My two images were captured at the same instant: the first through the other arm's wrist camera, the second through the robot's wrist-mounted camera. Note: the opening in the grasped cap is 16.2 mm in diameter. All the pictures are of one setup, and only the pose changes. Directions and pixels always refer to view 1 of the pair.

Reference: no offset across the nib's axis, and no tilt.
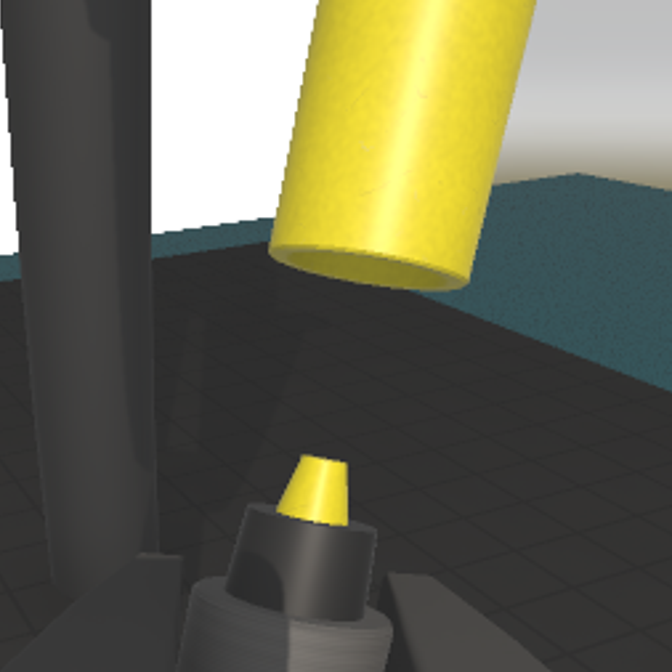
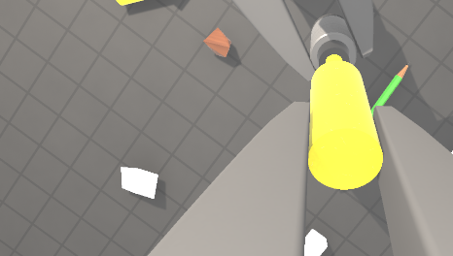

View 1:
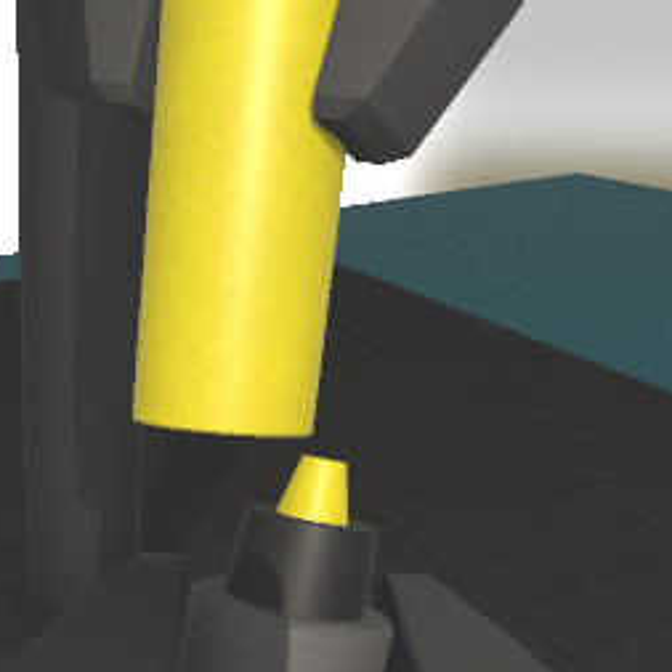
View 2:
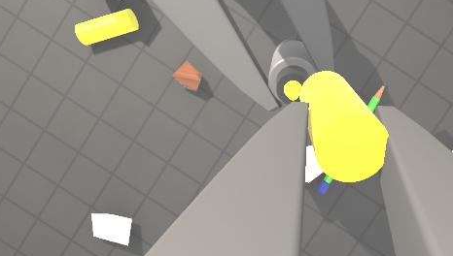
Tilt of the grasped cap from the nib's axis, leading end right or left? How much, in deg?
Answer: 5° right

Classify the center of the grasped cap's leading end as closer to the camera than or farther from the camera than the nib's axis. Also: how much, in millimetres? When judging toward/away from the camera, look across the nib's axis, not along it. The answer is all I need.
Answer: 5.2 mm farther

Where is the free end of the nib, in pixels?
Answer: (324, 459)

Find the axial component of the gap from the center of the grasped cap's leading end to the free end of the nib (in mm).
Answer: 1.1

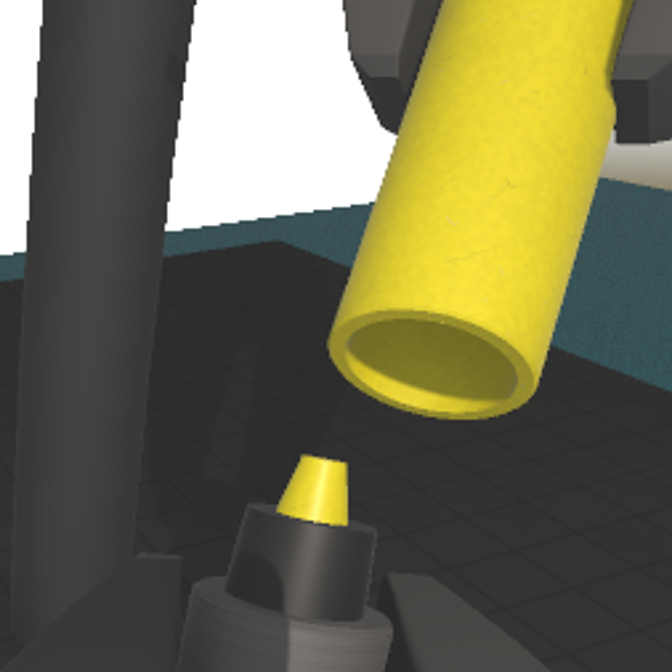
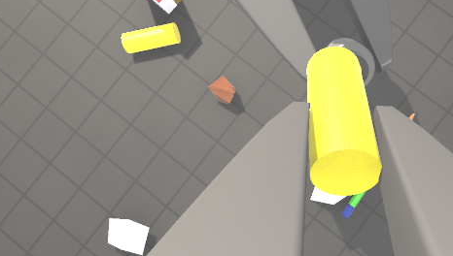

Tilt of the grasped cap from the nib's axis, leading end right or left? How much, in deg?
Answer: 5° left

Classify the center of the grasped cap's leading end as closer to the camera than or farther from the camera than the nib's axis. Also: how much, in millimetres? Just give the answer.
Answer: 5.4 mm closer

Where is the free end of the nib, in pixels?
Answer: (324, 459)

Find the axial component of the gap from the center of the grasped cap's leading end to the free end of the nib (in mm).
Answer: 10.1

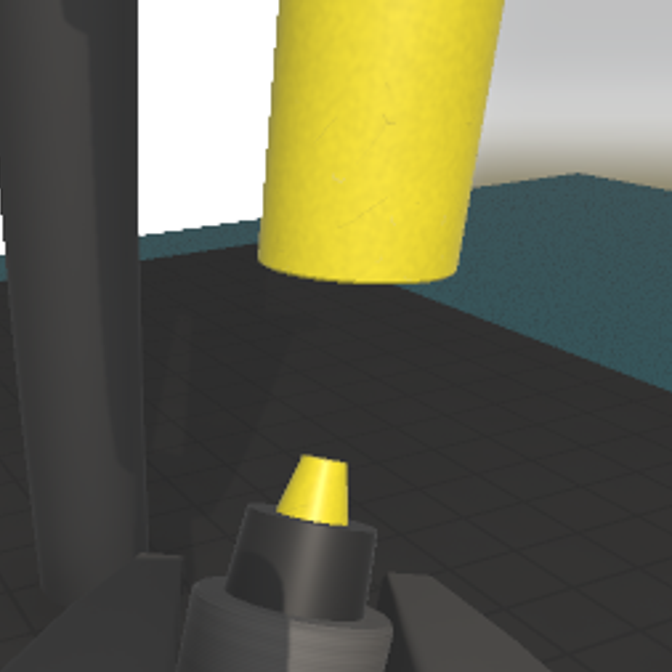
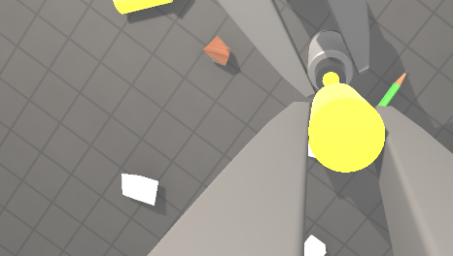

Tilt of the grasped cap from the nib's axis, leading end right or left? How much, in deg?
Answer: 5° right

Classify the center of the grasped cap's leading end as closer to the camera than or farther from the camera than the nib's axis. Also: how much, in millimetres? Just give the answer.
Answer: 1.8 mm farther

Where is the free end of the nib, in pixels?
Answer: (324, 459)

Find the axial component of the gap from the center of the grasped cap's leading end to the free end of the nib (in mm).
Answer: 19.2

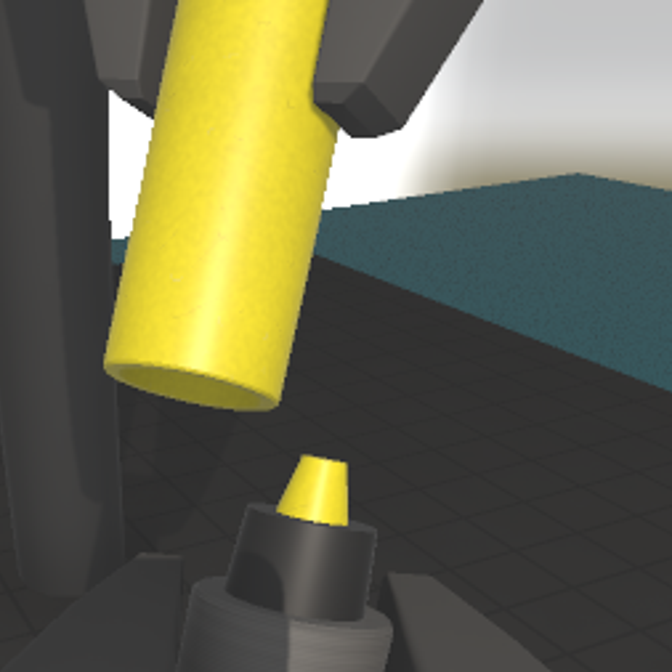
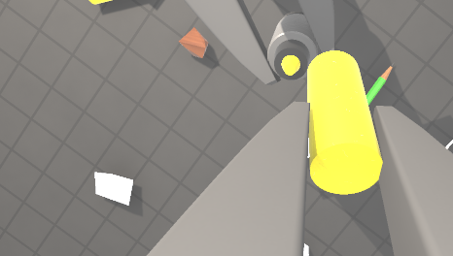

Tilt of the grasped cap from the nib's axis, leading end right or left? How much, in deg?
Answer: 1° left

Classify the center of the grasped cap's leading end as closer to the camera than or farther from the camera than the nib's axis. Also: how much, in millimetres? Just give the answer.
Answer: 6.2 mm farther

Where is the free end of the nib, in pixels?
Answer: (324, 459)

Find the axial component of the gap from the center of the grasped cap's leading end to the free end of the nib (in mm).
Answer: 4.5
